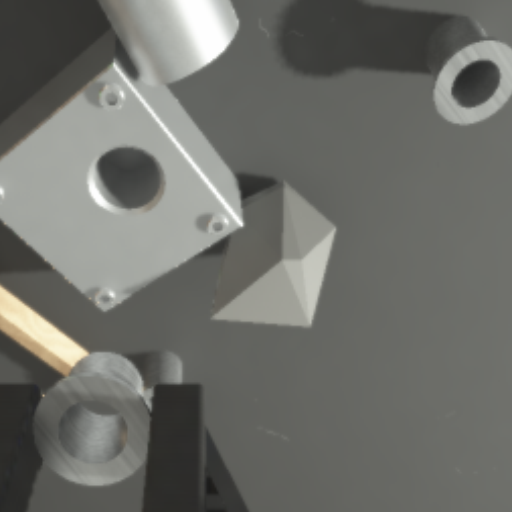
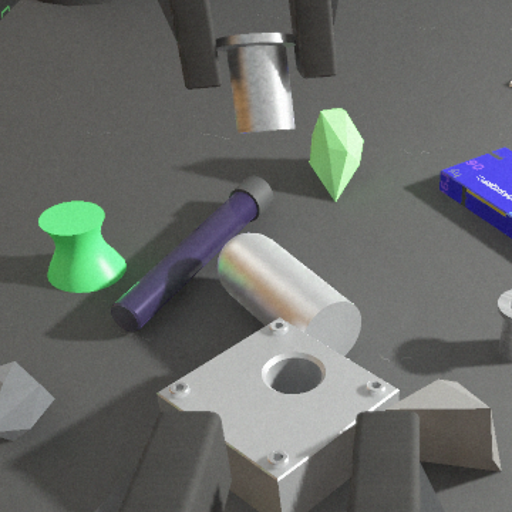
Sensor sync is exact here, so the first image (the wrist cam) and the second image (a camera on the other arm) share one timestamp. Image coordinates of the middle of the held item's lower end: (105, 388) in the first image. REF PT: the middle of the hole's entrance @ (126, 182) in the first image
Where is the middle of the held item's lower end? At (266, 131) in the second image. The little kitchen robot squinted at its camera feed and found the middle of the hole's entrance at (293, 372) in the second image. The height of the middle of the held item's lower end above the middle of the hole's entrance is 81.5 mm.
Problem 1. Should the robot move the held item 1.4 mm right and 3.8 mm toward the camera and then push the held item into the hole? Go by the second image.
Not yet. Swing the held item's back end 27° toward the camera, pivoting on its leading end. Then make that move, and guide it straight in.
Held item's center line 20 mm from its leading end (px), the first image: (94, 428)
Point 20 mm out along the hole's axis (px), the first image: (124, 224)
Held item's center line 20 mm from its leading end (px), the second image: (256, 47)
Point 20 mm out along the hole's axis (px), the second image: (289, 324)
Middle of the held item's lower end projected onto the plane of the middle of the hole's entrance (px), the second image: (288, 365)
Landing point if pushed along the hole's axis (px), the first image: (121, 168)
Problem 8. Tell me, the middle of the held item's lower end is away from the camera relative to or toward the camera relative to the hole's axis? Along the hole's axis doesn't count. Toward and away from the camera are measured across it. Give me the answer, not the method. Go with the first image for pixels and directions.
Toward
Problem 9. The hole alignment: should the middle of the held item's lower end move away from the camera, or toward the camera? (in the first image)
Away
